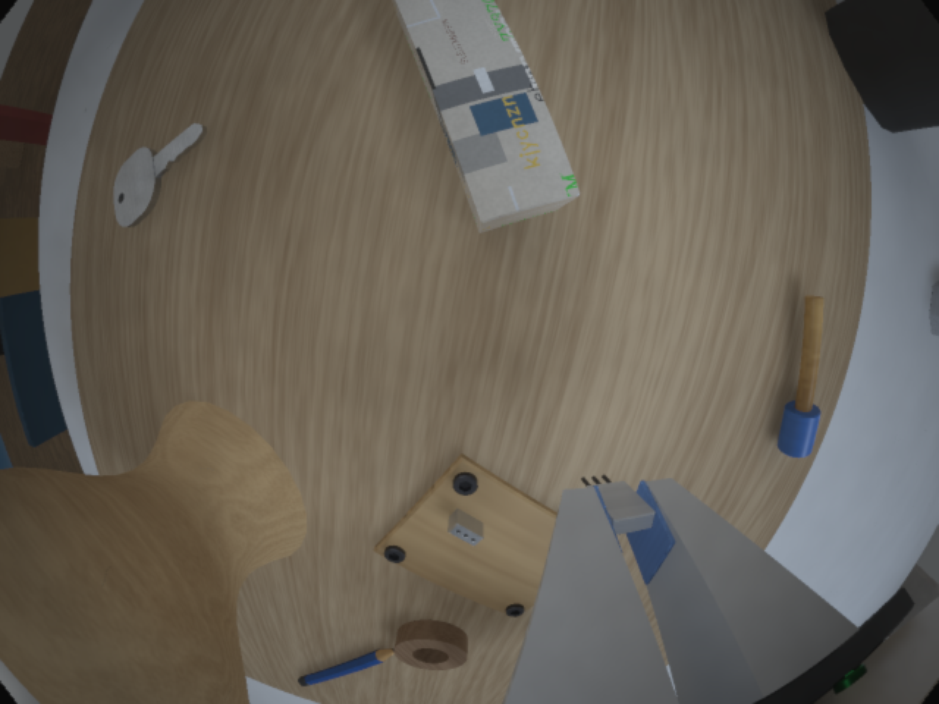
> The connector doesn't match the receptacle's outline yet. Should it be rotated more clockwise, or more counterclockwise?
It should be rotated more clockwise.
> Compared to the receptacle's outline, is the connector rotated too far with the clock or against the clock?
against
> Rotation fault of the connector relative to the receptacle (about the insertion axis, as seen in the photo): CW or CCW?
CCW
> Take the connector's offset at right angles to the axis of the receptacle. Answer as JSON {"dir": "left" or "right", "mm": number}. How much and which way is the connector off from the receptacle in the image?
{"dir": "right", "mm": 33.7}
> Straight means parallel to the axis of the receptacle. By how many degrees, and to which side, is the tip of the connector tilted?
5° to the left
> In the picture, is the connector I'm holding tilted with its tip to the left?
Yes
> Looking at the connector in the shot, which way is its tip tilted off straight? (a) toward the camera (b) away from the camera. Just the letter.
b
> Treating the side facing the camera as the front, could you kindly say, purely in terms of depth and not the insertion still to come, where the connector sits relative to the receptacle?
In front of it
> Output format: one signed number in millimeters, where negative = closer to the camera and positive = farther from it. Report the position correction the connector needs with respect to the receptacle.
19.1
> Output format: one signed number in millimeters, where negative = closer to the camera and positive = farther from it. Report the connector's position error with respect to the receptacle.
-19.1
